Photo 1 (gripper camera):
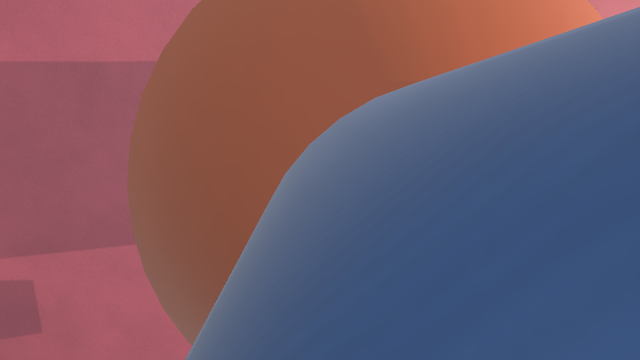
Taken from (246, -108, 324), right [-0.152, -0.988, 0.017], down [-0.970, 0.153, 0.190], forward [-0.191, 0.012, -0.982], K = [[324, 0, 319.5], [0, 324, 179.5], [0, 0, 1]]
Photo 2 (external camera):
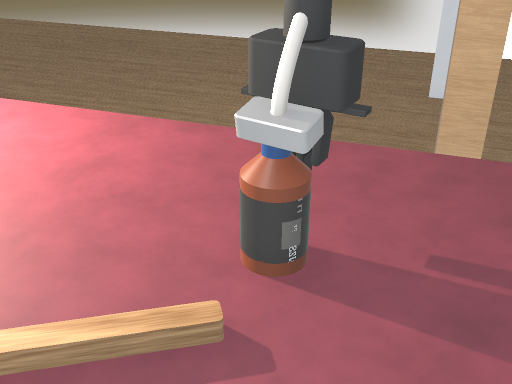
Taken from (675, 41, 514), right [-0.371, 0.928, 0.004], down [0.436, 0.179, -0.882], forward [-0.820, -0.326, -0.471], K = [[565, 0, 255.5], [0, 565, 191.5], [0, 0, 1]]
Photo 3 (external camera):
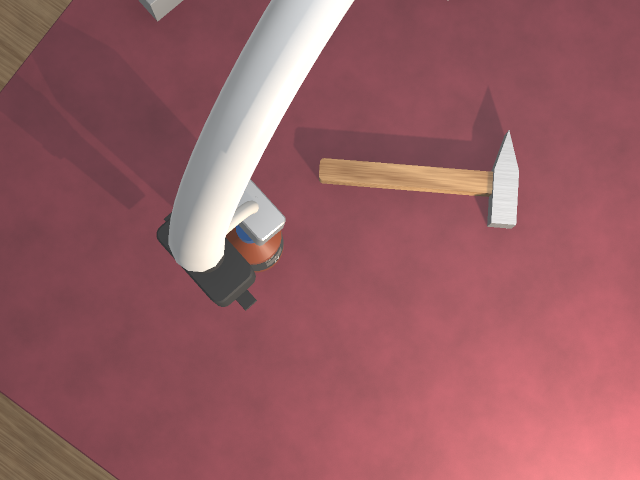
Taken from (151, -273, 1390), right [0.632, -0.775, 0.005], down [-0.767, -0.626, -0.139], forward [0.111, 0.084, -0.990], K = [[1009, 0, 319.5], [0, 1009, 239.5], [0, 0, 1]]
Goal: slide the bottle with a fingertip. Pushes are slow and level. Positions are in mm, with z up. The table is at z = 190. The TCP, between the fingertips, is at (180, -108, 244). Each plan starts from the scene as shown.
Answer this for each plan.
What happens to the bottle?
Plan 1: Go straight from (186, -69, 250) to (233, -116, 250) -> It slides along, and stays upright.
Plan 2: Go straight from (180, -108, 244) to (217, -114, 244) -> It slides along, and stays upright.
